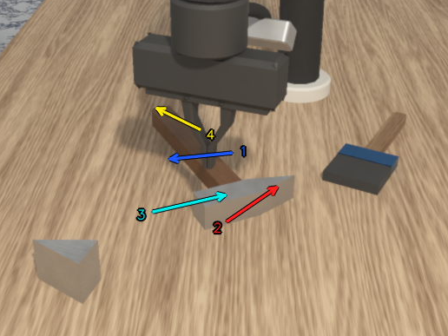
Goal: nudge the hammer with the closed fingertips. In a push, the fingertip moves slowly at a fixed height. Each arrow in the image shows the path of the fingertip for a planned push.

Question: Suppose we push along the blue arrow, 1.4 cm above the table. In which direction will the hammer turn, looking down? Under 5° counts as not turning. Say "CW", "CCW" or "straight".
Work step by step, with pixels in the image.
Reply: The push goes from (231, 152) to (170, 158).
In the image, it goes mostly left.
The center of mass is at (232, 194).
The push's line passes above the center of mass.
Pushing left, above the center of mass, turns it counterclockwise.
Answer: CCW
